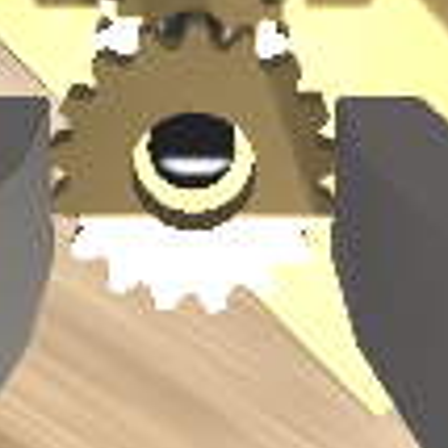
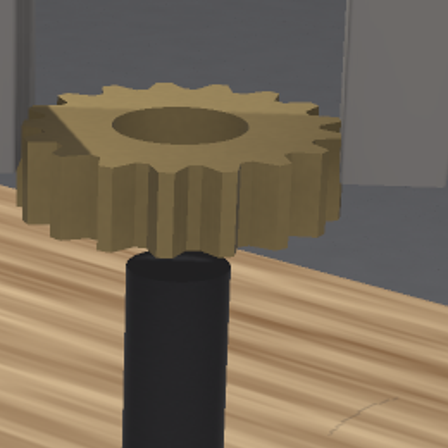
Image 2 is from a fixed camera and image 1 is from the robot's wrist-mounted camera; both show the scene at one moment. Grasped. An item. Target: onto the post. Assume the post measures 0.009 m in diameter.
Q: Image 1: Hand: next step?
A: It's lined up and straight, so guide it straight on.
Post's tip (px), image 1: (191, 147)
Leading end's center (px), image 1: (193, 154)
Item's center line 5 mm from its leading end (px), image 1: (193, 167)
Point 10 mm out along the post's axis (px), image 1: (191, 173)
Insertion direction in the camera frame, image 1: [0.00, -0.22, 0.98]
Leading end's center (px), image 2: (177, 206)
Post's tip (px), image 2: (178, 265)
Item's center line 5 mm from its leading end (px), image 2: (179, 149)
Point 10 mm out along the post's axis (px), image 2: (181, 152)
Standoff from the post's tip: 5.4 mm
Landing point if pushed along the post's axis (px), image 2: (175, 267)
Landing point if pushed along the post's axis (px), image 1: (193, 141)
